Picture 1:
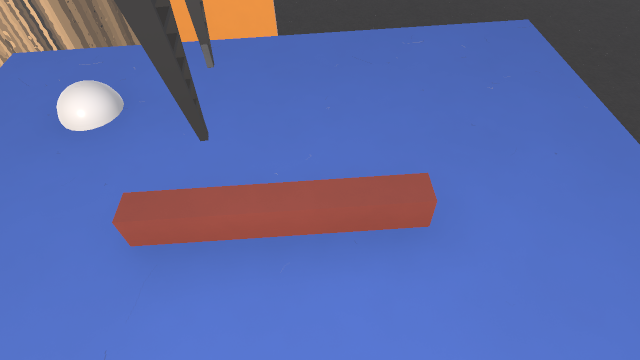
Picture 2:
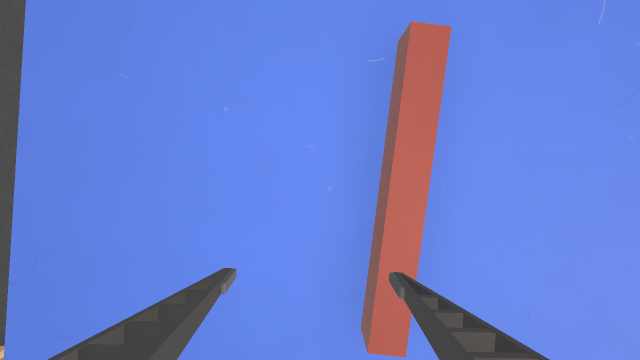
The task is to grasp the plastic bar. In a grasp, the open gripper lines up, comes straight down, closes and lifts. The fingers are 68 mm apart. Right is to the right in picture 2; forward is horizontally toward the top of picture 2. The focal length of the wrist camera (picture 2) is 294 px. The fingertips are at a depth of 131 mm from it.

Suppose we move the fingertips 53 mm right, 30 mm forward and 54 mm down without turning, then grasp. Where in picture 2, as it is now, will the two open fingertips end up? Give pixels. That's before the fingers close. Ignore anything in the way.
[344, 193] and [452, 196]

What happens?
It's held firmly, and lifts cleanly.

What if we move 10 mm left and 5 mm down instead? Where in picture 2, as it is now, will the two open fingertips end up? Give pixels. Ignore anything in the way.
[218, 269] and [365, 272]

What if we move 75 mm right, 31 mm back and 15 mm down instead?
[395, 322] and [528, 324]

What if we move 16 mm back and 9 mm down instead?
[242, 298] and [383, 302]

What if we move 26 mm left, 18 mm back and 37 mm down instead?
[209, 280] and [327, 282]
